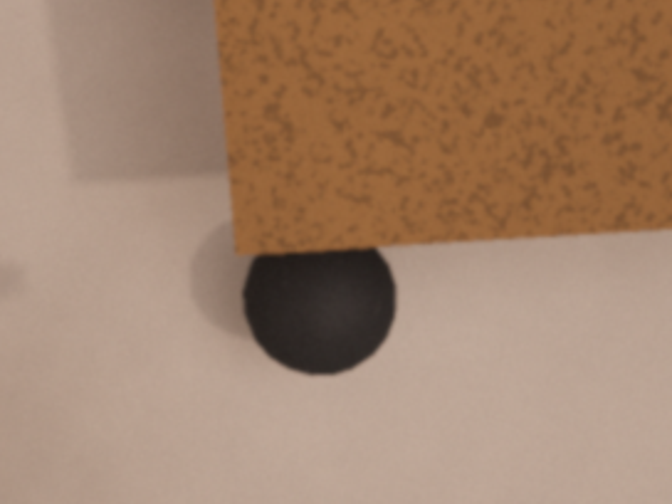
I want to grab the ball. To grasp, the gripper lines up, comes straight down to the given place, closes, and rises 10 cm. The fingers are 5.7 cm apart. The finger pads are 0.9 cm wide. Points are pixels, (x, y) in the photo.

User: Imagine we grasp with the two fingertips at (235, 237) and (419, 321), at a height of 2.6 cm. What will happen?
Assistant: It's held firmly, and lifts cleanly.
